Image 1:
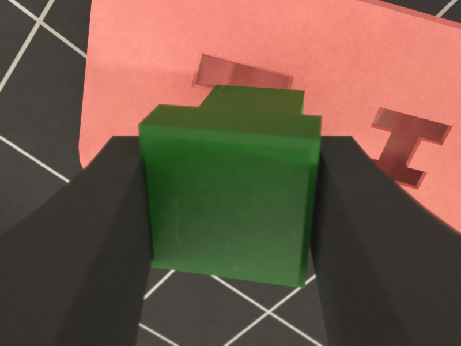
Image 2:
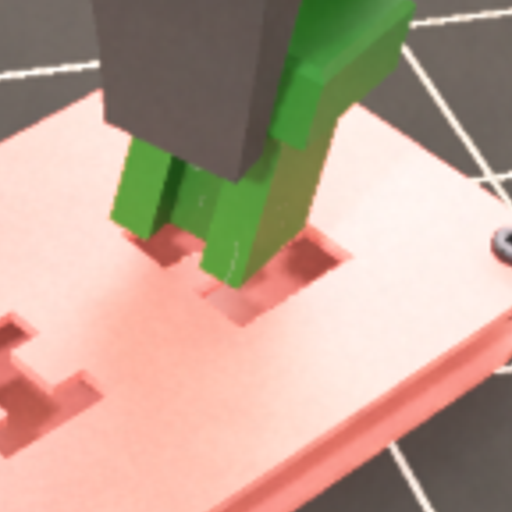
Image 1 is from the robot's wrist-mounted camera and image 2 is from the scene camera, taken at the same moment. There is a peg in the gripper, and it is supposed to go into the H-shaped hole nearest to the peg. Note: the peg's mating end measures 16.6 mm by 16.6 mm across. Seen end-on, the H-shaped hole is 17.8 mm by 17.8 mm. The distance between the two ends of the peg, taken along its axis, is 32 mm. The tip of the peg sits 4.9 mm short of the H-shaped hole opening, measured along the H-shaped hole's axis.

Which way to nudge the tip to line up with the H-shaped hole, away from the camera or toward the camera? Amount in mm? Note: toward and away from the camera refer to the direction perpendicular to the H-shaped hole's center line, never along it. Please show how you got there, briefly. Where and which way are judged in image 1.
Image 1: tip at (258, 127), H-shaped hole at (235, 108)
Image 2: tip at (206, 228), H-shaped hole at (237, 245)
Let g be the gap along the axis, d the offset away from image 1's camera, and s the offset to the right in image 1
s ≈ 4.9 mm
In image 1 it looks 3.2 mm out along the axis: 0.38 g + 0.92 d - 0.06 s = 3.2
In image 2 it looks 1.2 mm out along the axis: 0.75 g + 0.27 d - 0.6 s = 1.2
Solving: g = 4.9 mm, d = 1.8 mm
Answer: toward, 1.8 mm

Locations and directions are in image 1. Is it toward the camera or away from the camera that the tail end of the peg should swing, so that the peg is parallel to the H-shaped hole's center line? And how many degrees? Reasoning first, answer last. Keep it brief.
Tip at (258, 127)
30 mm back along its center line: (227, 207)
If it were straight, that would be at (259, 217)
The difference has a component of 7.1 px toward the camera
At about 5.96 px/mm, that's 7.1 / 5.96 = 1.2 mm
Its tail end leans asin(1.2 / 30) = 2° that way, so its tip points away from the camera
Answer: away, 2 degrees

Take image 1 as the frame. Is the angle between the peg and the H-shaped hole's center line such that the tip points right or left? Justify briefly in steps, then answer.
Tip at (258, 127)
30 mm back along its center line: (227, 207)
If it were straight, that would be at (259, 217)
The difference has a component of 32.7 px left
At about 7.25 px/mm, that's 32.7 / 7.25 = 4.5 mm
Its tail end leans asin(4.5 / 30) = 9° that way, so its tip points right
Answer: right

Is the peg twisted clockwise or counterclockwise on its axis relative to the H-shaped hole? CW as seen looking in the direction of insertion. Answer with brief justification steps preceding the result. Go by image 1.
Across its tip, its midline runs from (221, 124) to (297, 130)
Matched to the H-shaped hole, that would run from (222, 116) to (295, 139)
So it's rolled about 14° counterclockwise
Answer: counterclockwise

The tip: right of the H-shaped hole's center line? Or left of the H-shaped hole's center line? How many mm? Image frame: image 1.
right, 4.9 mm
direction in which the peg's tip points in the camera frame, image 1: [0.20, -0.46, 0.87]
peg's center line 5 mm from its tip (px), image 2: (216, 192)
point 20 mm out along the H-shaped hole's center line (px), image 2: (261, 109)
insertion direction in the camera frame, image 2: [-0.04, 0.83, 0.56]
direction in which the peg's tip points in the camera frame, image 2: [-0.16, 0.86, 0.48]
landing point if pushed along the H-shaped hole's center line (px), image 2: (201, 260)
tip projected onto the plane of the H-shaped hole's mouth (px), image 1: (258, 117)
